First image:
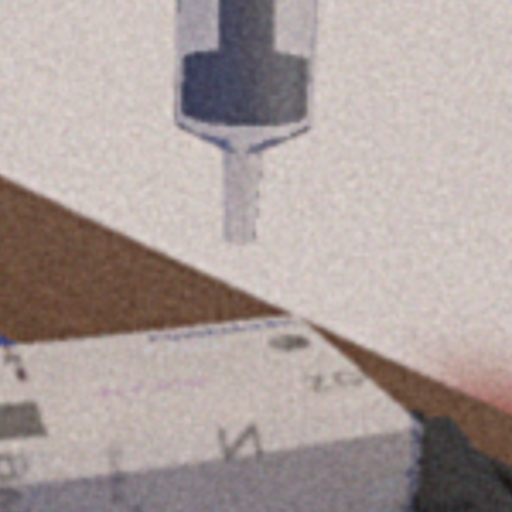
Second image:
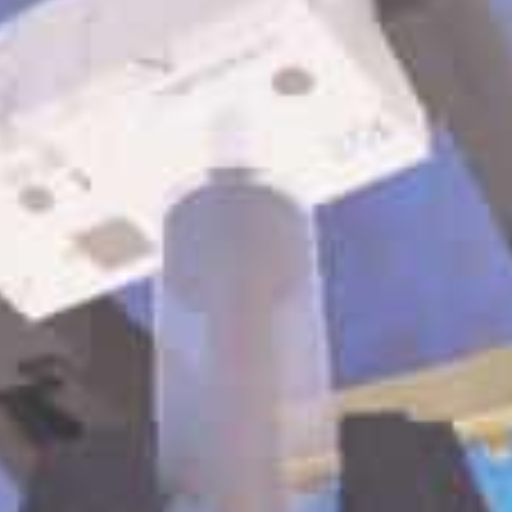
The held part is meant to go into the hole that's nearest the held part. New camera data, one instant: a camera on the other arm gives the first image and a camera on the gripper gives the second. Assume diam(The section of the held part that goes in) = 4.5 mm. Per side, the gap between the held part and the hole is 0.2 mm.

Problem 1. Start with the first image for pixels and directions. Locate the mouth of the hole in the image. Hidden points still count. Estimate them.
(288, 342)
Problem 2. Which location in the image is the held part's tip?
(239, 240)
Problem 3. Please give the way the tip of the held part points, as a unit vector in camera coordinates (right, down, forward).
[0.00, 0.97, 0.22]
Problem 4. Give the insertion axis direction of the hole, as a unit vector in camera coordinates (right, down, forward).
[0.04, 0.98, 0.17]
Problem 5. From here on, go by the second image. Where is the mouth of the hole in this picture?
(292, 82)
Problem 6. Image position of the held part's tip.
(228, 116)
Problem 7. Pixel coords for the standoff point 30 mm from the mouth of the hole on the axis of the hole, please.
(295, 294)
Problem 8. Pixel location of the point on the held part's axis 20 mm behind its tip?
(236, 268)
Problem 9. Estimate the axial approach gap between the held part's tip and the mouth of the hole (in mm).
10
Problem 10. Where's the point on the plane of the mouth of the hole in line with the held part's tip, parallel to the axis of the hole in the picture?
(230, 51)
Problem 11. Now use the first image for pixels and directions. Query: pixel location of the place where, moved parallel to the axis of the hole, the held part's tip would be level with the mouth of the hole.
(239, 323)
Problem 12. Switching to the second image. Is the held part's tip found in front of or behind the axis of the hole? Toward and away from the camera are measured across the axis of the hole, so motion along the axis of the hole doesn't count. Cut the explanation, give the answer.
In front
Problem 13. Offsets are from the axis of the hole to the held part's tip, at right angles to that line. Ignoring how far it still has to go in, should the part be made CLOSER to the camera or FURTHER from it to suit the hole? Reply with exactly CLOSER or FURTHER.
FURTHER
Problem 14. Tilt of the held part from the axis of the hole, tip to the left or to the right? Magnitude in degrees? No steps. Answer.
3.5° left
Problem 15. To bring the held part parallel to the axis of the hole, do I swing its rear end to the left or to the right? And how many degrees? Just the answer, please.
3.5° left
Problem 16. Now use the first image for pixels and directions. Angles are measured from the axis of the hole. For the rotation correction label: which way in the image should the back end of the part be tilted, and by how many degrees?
Left, 2.9°
